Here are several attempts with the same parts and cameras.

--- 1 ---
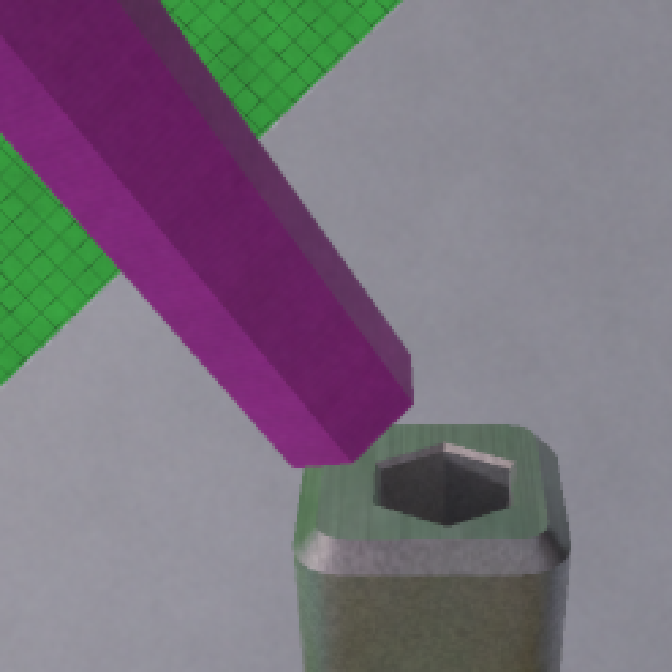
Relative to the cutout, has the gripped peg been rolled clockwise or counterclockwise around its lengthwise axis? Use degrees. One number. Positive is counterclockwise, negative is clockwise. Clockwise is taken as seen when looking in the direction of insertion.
0
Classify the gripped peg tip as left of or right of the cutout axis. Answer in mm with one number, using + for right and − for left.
-6.7
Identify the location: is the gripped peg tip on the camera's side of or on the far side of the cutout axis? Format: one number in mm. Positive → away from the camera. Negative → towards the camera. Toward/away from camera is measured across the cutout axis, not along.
-6.5

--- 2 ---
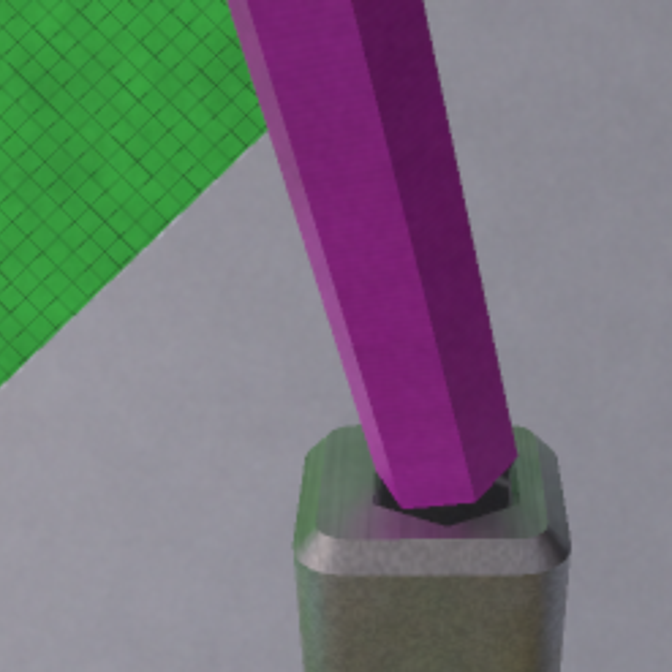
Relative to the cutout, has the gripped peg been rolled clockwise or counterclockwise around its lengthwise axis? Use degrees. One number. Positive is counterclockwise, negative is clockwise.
22
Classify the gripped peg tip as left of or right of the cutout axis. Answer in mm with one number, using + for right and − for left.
0.0
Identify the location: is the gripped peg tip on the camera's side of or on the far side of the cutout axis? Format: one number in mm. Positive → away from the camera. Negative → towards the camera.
0.1

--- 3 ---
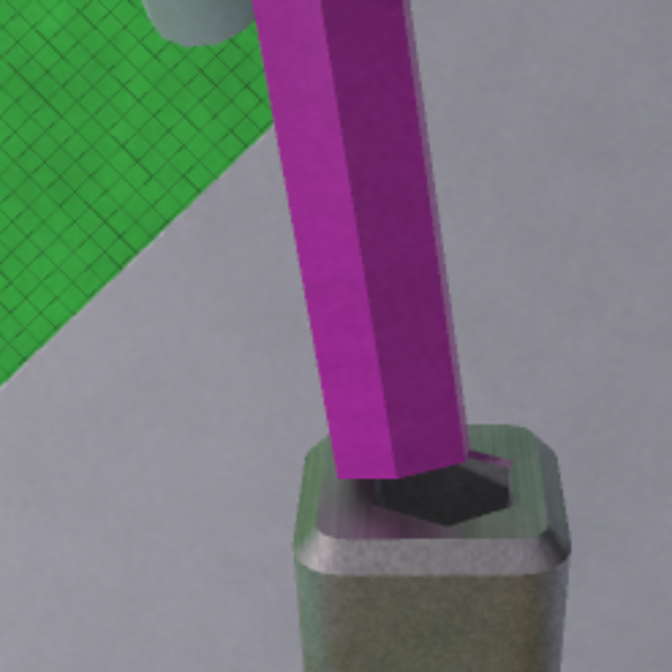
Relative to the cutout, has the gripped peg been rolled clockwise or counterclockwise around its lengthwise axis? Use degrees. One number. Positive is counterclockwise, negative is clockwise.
-4
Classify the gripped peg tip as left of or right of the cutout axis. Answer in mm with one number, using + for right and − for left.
-3.1
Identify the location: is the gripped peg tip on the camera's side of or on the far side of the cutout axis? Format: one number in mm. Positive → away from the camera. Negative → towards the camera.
0.1

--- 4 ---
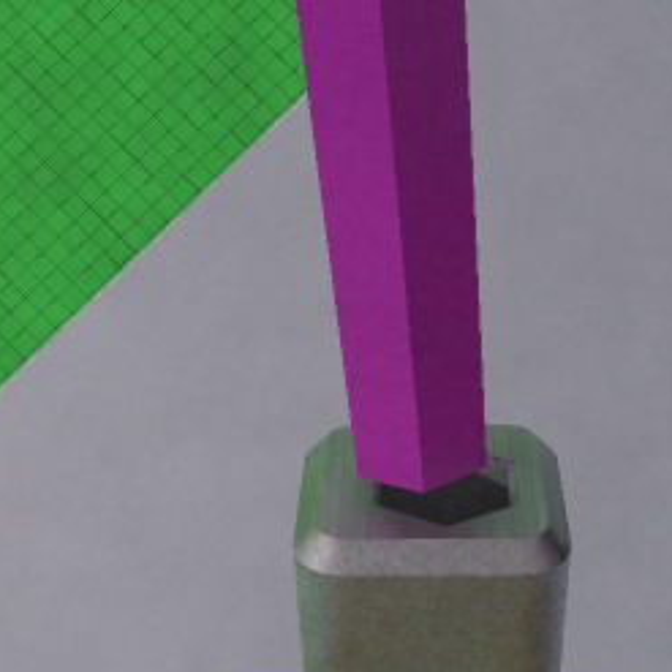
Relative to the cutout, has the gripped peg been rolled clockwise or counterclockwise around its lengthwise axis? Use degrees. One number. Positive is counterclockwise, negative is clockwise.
2
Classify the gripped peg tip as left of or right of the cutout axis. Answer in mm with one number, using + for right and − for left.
-1.9
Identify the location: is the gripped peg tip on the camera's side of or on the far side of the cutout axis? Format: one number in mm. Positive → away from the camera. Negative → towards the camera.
0.5

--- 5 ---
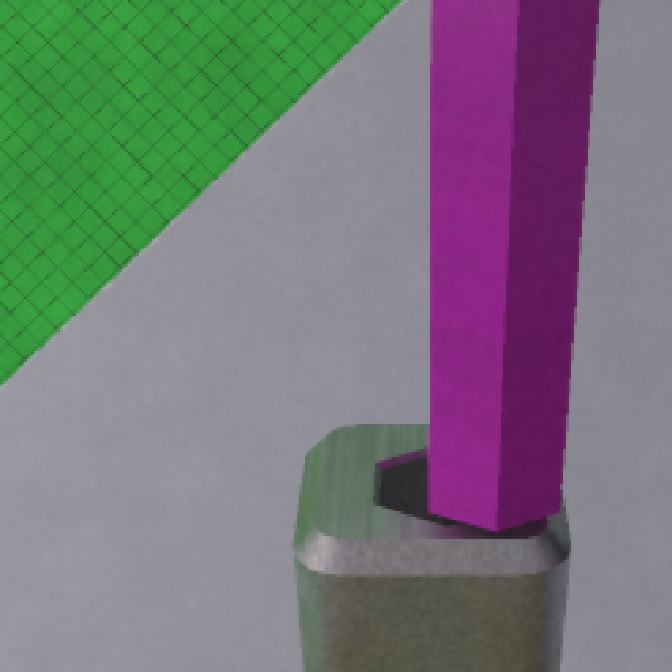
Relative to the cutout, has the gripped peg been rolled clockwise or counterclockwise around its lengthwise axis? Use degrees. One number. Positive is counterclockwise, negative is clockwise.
0
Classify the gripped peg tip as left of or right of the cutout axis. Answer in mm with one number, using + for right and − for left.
3.6
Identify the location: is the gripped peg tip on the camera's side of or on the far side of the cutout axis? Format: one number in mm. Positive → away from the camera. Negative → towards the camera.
-2.3

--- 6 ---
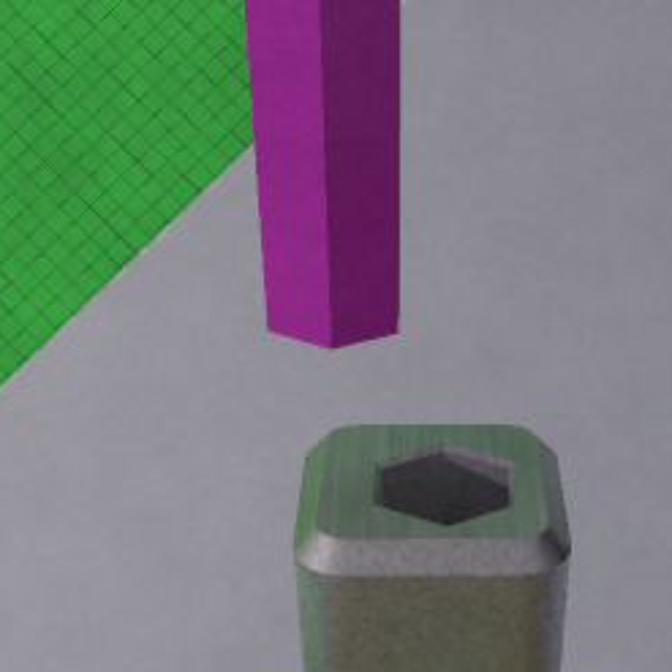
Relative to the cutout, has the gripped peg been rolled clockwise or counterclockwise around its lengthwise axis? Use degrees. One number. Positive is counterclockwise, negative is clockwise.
0
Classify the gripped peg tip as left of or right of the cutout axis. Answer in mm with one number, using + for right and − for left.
-8.1
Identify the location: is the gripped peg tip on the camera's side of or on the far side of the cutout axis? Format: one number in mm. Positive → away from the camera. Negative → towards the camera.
6.6

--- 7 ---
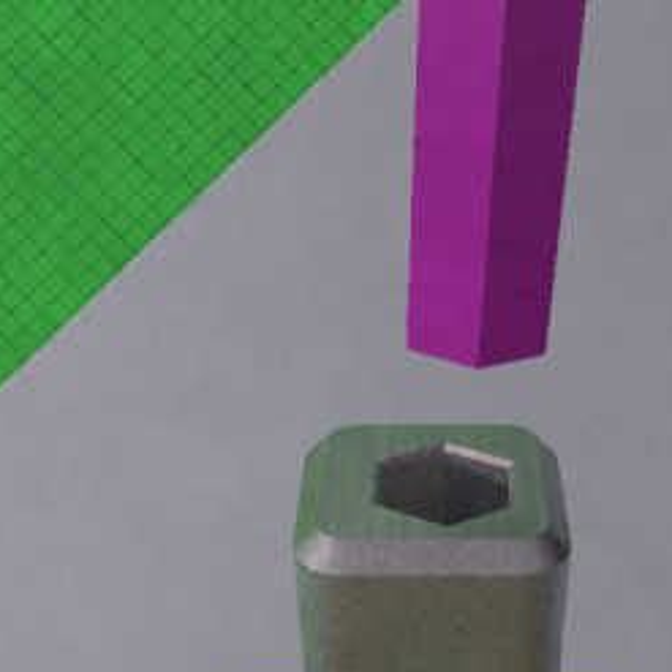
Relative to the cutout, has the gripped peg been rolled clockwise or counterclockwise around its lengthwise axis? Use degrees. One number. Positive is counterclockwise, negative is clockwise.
0
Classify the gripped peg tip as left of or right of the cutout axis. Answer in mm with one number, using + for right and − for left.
1.9
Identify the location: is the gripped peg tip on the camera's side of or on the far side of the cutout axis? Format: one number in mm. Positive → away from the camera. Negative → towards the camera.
0.1
